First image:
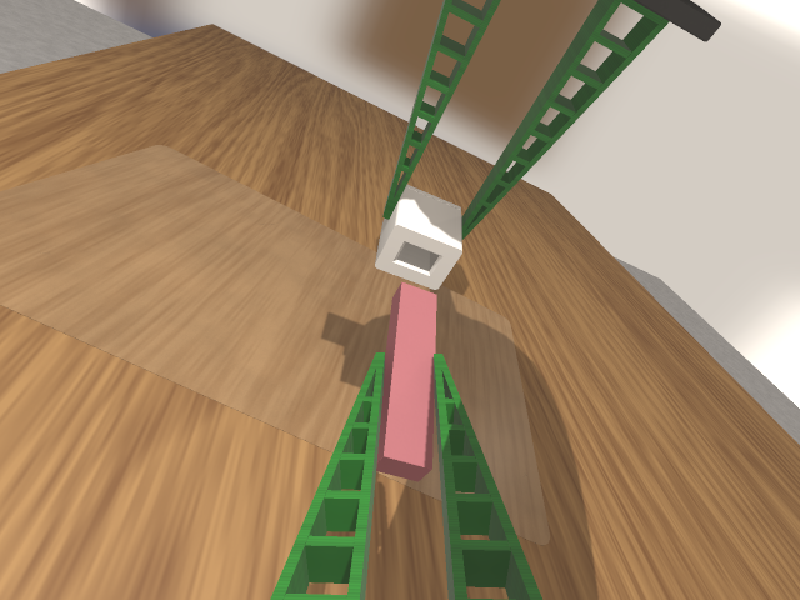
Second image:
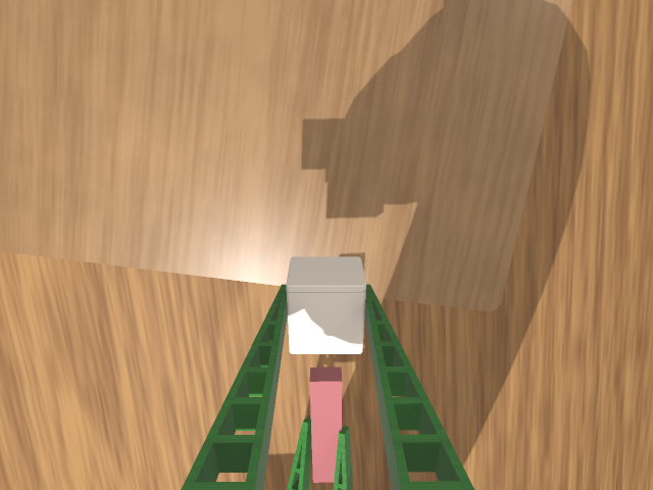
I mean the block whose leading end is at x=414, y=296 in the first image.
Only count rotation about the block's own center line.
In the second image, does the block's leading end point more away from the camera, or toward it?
Toward
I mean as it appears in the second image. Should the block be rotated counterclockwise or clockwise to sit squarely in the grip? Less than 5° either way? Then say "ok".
Clockwise
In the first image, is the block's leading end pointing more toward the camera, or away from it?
Away
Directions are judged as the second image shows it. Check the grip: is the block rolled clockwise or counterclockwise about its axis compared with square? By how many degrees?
23.0° counterclockwise
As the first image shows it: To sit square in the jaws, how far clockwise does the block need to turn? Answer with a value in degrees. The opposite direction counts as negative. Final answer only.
-23.0
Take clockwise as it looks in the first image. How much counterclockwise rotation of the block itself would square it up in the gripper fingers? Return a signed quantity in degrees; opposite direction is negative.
23.0
